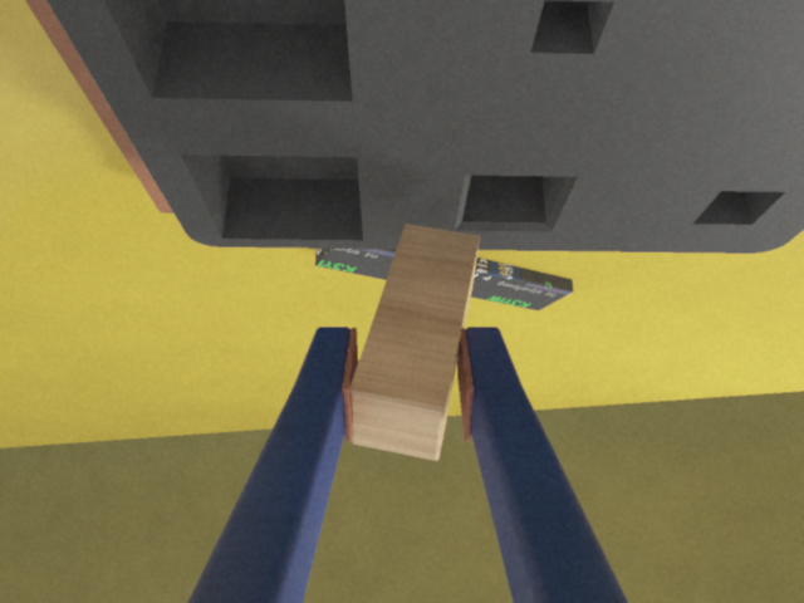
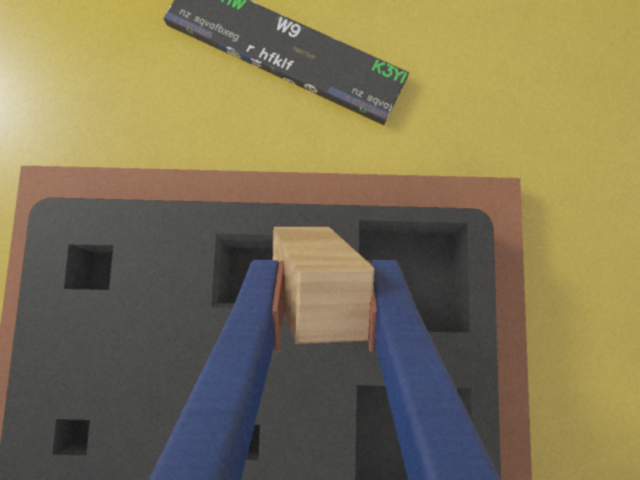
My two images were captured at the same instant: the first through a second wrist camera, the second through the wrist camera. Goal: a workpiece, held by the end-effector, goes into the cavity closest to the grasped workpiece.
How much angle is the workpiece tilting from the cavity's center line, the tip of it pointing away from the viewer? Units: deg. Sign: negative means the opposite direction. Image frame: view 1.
+24
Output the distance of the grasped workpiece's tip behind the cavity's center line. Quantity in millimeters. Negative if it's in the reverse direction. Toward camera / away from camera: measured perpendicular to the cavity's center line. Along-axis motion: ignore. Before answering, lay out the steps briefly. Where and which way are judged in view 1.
Tip at [439, 256], cavity at [511, 205]
Gap along the axis ≈ 13.8 mm
Pushed straight in, it lands at [439, 214]
Its miss has a component of 4.6 px away from the viewer
Scale that way ≈ 1.78 px/mm
Offset = 4.6 / 1.78 = 2.6 mm
So: +2.6
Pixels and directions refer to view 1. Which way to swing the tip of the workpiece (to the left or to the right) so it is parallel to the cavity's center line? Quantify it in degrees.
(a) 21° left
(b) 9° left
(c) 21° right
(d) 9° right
b
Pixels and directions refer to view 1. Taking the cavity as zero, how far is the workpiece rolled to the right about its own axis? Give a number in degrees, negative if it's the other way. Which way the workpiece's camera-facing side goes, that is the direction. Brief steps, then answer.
Across its tip, its midline runs from [406, 251] to [473, 262]
Matched to the cavity, that would run from [406, 250] to [473, 262]
So it's rolled about 1° to the left
So: -1
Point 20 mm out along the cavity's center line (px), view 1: [516, 268]
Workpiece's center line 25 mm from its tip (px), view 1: [423, 318]
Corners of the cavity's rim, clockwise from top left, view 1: [471, 179], [568, 180], [546, 228], [461, 227]
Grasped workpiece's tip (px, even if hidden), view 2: [300, 253]
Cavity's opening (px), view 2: [250, 271]
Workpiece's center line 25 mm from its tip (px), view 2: [312, 271]
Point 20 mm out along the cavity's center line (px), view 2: [243, 265]
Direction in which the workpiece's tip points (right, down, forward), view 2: [-0.20, -0.22, 0.96]
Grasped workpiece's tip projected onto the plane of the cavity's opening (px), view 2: [302, 258]
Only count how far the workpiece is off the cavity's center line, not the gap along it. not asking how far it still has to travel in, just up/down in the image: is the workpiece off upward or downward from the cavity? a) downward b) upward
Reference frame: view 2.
b
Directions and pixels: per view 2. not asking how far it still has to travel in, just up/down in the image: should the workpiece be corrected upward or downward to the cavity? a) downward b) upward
a
